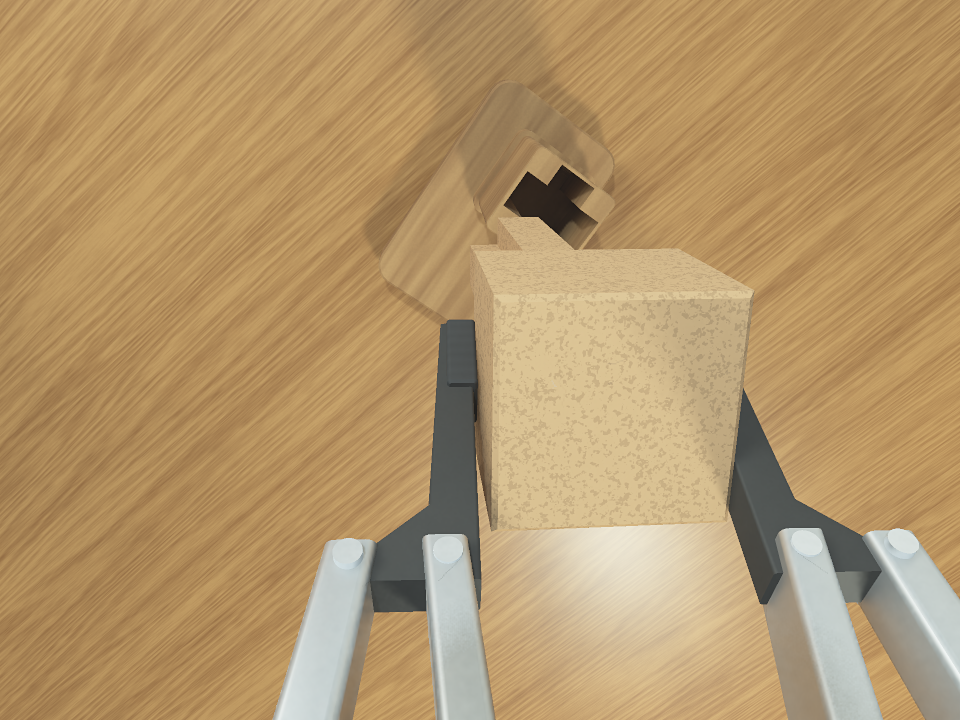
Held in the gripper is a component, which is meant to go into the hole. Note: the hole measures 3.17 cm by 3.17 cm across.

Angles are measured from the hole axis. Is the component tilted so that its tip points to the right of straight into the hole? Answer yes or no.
no
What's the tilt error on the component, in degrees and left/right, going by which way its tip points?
2° left
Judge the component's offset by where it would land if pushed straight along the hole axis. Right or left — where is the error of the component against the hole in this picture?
Left
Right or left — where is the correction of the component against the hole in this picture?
Right
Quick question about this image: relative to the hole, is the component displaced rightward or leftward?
It's displaced leftward.
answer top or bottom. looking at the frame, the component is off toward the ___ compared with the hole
bottom
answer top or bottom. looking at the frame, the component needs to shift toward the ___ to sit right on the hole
top
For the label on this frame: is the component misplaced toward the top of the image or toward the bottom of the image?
Bottom
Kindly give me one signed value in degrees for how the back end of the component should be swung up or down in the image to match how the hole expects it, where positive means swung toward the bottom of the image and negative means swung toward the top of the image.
+2°
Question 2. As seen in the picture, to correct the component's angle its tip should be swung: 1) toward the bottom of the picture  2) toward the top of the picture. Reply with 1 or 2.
2
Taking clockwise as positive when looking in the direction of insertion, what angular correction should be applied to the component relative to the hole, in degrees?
35°
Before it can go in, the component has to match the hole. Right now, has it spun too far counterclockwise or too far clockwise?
counterclockwise
